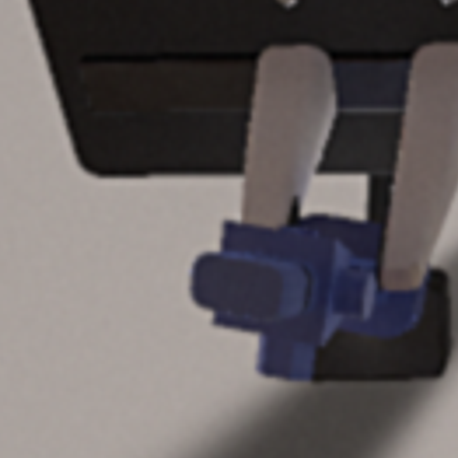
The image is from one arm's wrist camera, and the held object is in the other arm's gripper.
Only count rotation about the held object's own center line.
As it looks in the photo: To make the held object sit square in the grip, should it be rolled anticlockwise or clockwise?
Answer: Anticlockwise

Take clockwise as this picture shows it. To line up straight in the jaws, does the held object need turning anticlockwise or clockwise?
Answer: Anticlockwise

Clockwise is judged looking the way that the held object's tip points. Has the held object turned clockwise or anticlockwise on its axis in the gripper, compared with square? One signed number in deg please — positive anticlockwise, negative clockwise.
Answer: +10.7
